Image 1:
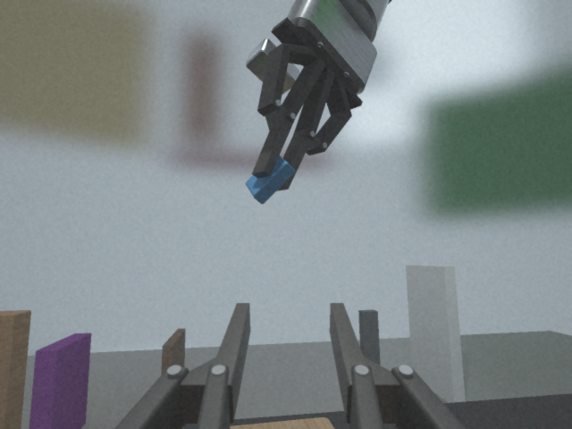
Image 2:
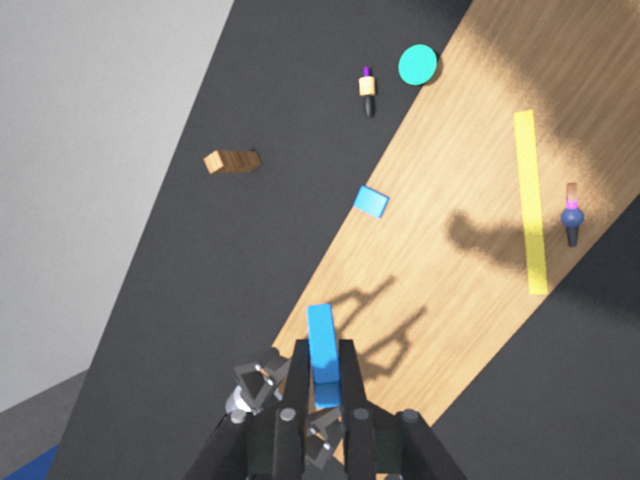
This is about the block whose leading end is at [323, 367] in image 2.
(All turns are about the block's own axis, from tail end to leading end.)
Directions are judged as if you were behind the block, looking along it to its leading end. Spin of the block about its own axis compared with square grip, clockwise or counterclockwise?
counterclockwise
